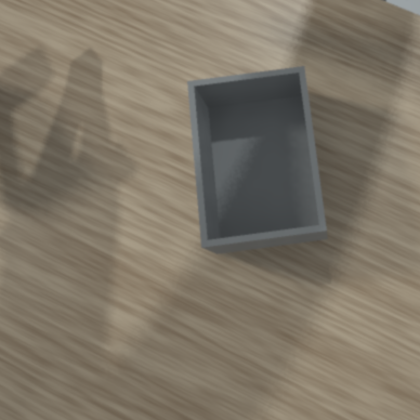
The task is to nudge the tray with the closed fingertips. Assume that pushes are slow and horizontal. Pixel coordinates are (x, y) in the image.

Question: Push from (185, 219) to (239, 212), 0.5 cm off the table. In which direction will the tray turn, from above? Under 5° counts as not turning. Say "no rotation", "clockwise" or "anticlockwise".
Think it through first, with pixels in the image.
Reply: In the image, it goes mostly right.
The center of mass is at (260, 164). Projected to the push's height, it's at (262, 168).
The push's line passes below the center of mass.
Pushing right, below the center of mass, turns it counterclockwise.
Answer: anticlockwise
